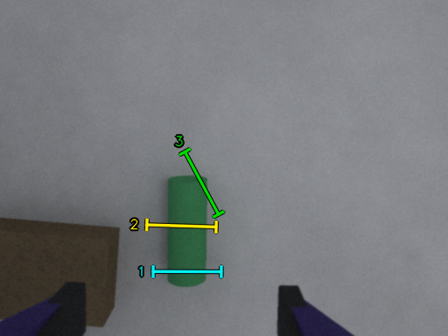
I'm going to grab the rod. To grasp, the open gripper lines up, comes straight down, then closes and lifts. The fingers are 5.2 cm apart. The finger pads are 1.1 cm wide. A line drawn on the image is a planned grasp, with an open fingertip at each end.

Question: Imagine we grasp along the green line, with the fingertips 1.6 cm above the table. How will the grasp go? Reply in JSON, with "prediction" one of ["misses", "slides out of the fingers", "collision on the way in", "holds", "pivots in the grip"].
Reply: {"prediction": "slides out of the fingers"}
